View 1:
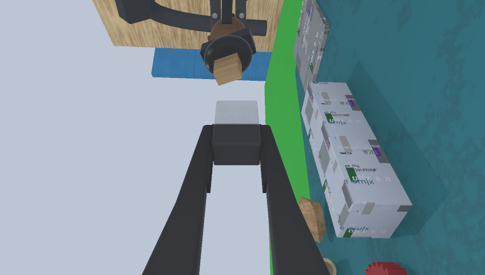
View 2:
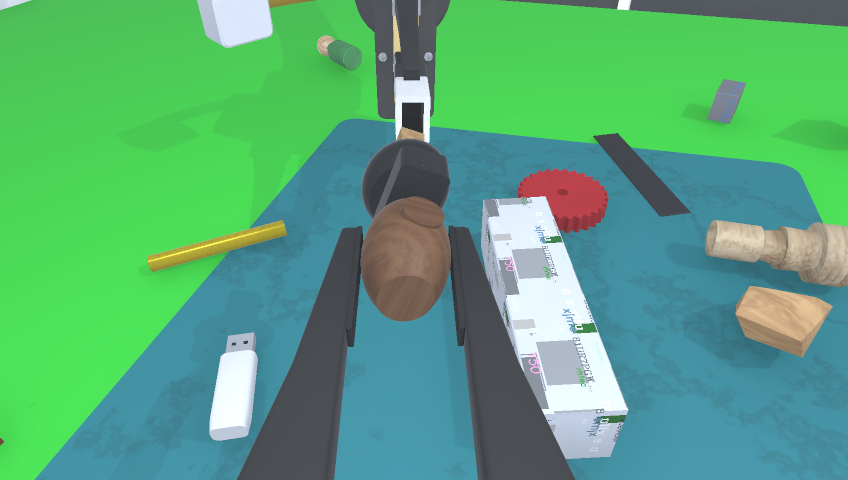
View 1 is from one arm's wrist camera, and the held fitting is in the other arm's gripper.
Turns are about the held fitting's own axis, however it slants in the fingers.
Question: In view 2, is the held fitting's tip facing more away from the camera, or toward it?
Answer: Away
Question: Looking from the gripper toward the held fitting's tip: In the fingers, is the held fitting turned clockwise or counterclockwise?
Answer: Clockwise
